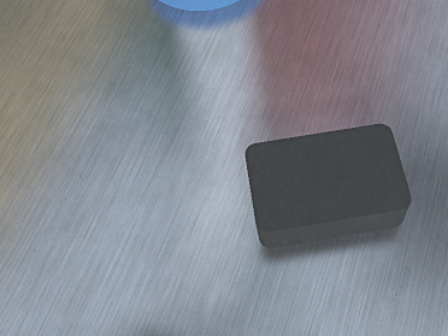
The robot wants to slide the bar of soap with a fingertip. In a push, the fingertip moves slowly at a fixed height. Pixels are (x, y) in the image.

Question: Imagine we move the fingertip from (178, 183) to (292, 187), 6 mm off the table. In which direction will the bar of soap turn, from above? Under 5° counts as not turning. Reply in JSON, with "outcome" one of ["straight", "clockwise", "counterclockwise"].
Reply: {"outcome": "straight"}
